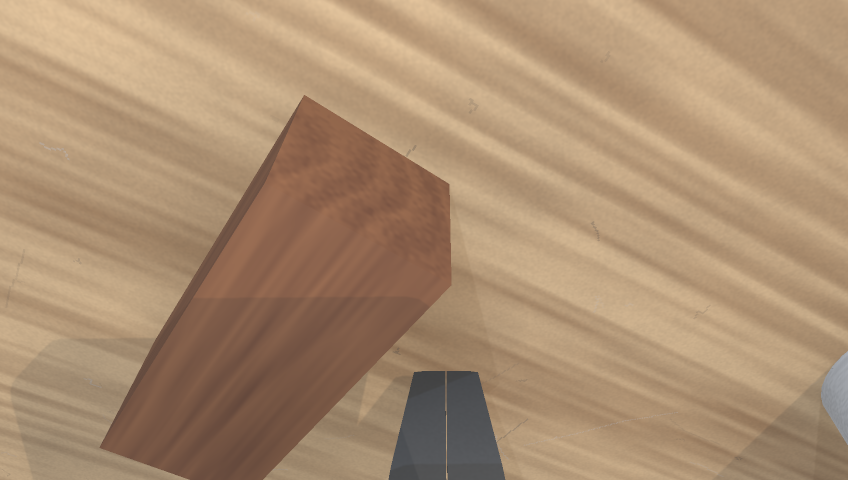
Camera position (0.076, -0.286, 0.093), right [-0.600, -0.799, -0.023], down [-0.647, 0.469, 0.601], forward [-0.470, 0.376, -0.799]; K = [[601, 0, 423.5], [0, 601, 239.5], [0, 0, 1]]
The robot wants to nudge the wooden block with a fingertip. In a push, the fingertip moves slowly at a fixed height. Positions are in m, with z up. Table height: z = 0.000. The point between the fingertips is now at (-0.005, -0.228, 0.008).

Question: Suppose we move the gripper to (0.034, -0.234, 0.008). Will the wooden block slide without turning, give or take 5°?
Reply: No

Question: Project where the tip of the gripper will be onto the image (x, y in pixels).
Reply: (345, 243)
